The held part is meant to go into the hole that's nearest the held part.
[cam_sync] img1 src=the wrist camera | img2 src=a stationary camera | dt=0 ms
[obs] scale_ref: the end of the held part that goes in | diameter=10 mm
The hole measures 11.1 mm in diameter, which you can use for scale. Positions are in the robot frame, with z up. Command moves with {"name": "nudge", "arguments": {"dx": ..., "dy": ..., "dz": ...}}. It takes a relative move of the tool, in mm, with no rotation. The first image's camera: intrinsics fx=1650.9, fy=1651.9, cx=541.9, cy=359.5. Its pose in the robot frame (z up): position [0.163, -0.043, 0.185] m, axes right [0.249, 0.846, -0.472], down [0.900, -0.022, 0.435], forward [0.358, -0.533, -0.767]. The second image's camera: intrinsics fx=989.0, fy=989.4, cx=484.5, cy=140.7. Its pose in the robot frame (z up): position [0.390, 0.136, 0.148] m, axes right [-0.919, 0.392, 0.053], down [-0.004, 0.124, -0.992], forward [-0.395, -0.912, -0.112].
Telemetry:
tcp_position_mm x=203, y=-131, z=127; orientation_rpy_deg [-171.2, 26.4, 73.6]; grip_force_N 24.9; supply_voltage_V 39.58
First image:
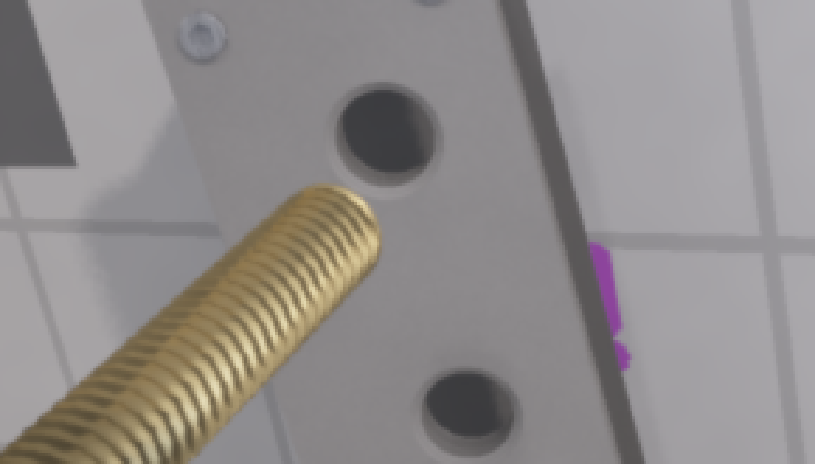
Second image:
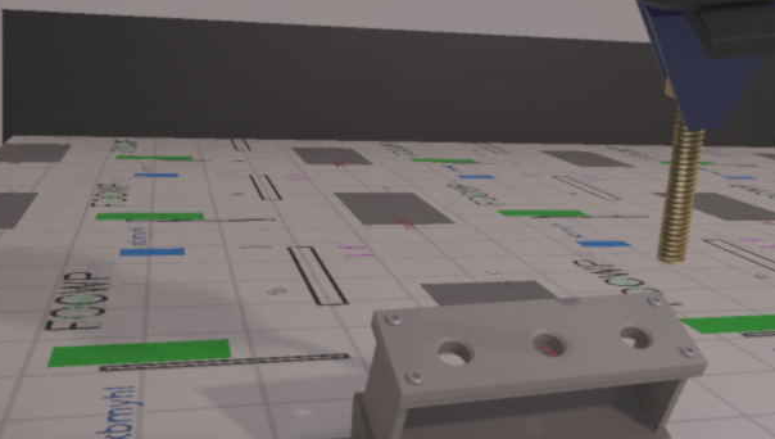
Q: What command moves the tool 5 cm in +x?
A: {"name": "nudge", "arguments": {"dx": 50, "dy": 0, "dz": 0}}

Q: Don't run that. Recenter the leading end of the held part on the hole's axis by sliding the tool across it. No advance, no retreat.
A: {"name": "nudge", "arguments": {"dx": 1, "dy": 0, "dz": 0}}
